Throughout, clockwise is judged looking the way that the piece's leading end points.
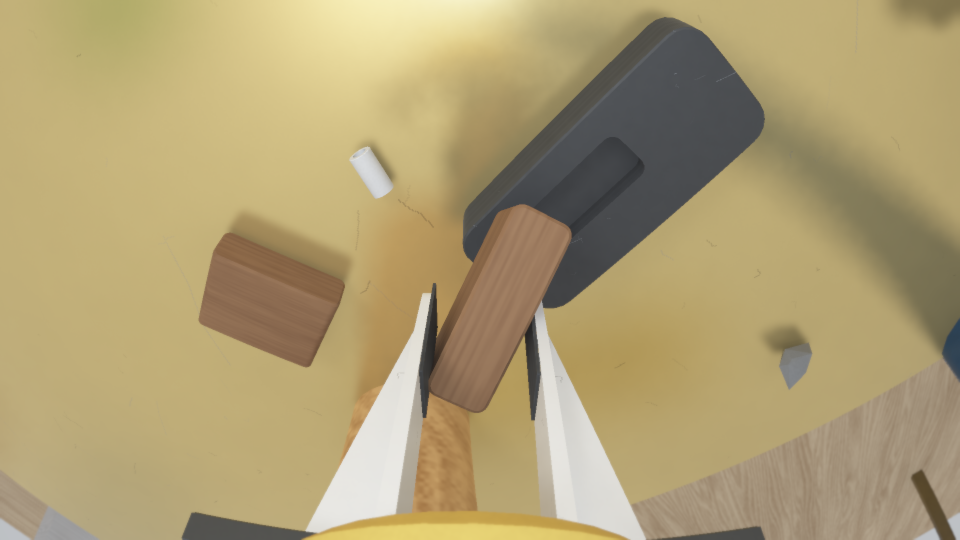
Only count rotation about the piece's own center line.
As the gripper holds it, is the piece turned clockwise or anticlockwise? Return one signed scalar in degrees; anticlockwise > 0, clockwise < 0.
-24.7
